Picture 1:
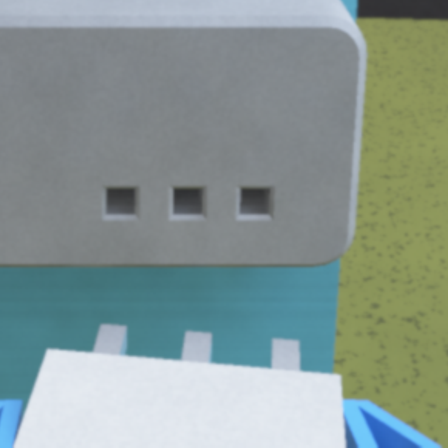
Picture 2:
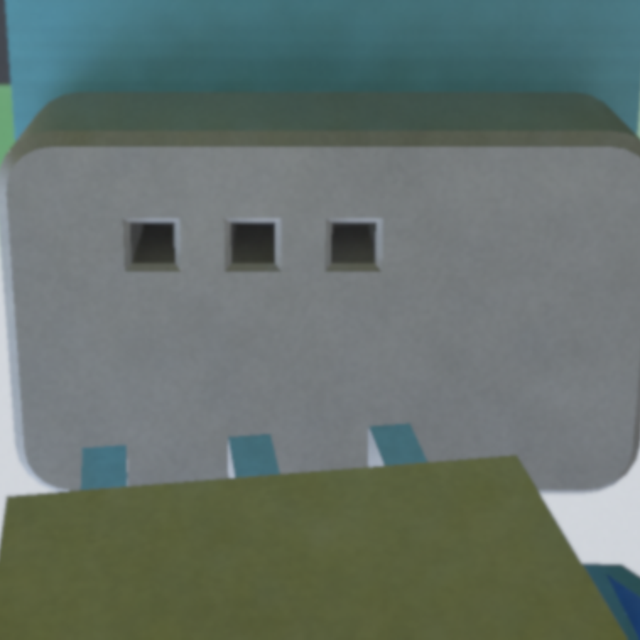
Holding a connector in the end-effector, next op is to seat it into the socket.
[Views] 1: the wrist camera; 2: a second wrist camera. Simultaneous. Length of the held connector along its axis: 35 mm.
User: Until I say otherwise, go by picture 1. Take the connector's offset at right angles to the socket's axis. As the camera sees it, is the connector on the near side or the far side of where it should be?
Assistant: the near side

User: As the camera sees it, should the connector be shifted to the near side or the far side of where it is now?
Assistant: the far side

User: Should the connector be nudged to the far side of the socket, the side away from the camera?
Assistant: Yes

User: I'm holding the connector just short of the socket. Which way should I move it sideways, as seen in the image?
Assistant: Right.

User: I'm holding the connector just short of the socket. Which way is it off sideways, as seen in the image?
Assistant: Left.

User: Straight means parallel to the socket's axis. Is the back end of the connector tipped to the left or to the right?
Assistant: left

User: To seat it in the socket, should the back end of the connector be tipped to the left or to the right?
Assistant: right
